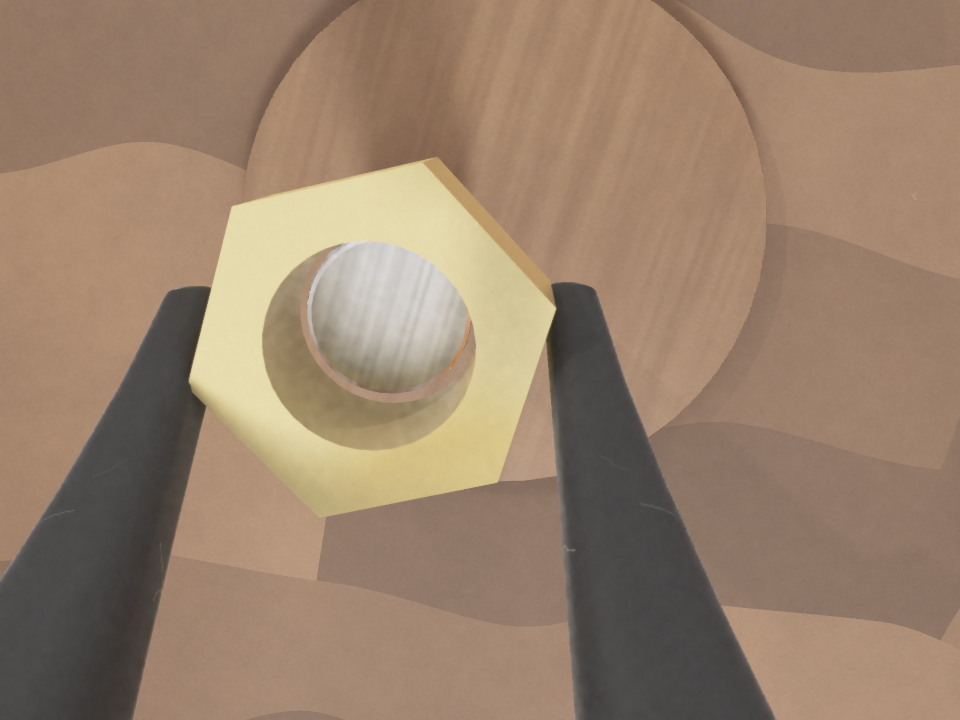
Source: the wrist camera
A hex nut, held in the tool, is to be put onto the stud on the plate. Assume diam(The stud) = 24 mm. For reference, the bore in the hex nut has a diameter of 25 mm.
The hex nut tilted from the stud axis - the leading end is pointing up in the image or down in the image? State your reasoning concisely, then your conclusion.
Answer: Leading end at (391,315)
20 mm back along its center line: (369,347)
If it were straight, that would be at (376,352)
The difference has a component of 4.8 px up in the image
At about 8.3 px/mm, that's 4.8 / 8.3 = 0.6 mm
Its back end leans asin(0.6 / 20) = 2° that way, so its leading end points down in the image
Answer: Down
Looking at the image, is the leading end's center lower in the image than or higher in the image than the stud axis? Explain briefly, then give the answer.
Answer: Leading end at (391,315), stud at (388,316)
Gap along the axis ≈ 3.2 mm
Pushed straight on, it lands at (392,310)
Its miss has a component of 6.2 px up in the image
Scale that way ≈ 6.99 px/mm
Offset = 6.2 / 6.99 = 0.9 mm
Answer: Higher
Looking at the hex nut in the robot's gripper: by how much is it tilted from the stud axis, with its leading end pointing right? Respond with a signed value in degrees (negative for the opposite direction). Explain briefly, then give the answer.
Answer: Leading end at (391,315)
20 mm back along its center line: (369,347)
If it were straight, that would be at (376,352)
The difference has a component of 7.2 px left
At about 8.58 px/mm, that's 7.2 / 8.58 = 0.8 mm
Its back end leans asin(0.8 / 20) = 2° that way, so its leading end points right
Answer: 2
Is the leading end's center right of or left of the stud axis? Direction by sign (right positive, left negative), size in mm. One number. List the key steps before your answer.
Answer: Leading end at (391,315), stud at (388,316)
Gap along the axis ≈ 3.2 mm
Pushed straight on, it lands at (392,310)
Its miss has a component of 4.2 px right
Scale that way ≈ 7.15 px/mm
Offset = 4.2 / 7.15 = 0.6 mm
Answer: 0.6
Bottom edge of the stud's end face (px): (390,390)
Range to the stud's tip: 13.7 cm
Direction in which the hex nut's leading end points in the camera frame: [0.04, -0.23, 0.97]
